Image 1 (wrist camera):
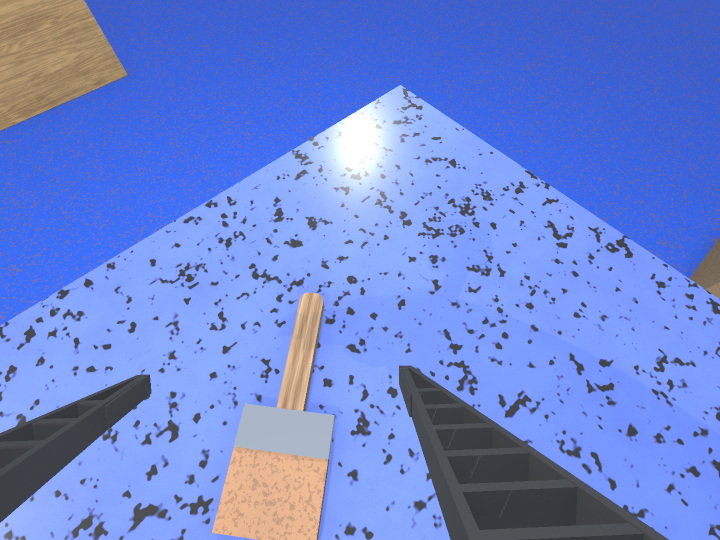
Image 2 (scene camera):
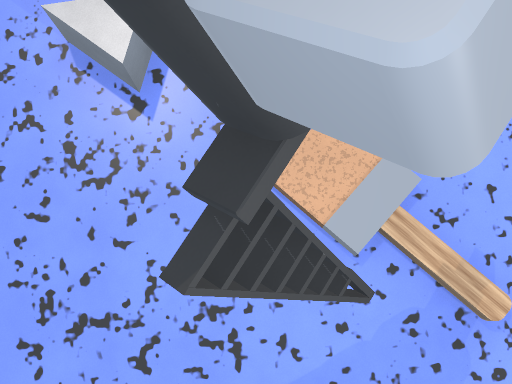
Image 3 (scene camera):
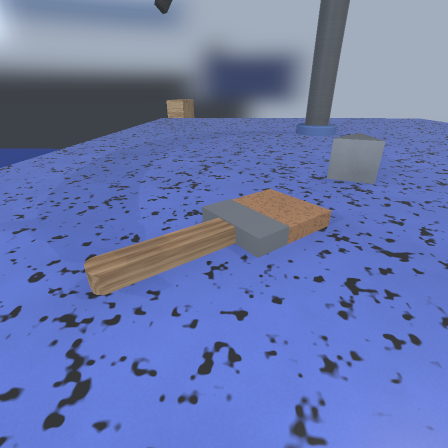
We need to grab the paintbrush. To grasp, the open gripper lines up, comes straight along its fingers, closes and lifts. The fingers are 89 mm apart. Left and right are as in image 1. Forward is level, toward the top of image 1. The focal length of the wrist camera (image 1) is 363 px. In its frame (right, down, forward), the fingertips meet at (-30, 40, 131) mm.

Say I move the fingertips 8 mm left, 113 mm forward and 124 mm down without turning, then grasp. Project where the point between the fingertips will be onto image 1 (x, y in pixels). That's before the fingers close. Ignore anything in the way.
(311, 268)

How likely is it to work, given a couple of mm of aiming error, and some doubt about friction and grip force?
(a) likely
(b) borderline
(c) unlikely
c

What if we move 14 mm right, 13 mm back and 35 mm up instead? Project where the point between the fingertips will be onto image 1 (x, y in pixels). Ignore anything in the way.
(296, 403)

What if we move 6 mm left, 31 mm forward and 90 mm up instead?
(162, 102)

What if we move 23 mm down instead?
(286, 390)

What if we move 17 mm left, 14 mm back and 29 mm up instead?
(188, 409)
